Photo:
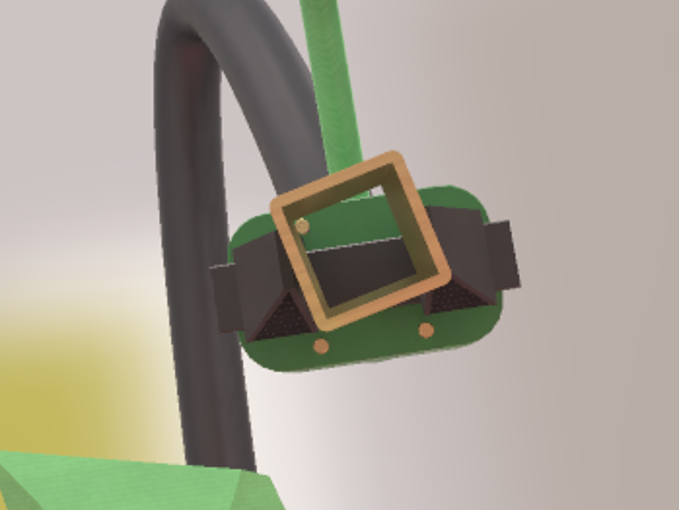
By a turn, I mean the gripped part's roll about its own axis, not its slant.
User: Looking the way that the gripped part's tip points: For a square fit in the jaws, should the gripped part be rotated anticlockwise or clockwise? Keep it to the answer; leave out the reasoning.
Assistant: Anticlockwise
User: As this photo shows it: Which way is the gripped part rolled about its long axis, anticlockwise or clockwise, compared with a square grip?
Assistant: Anticlockwise
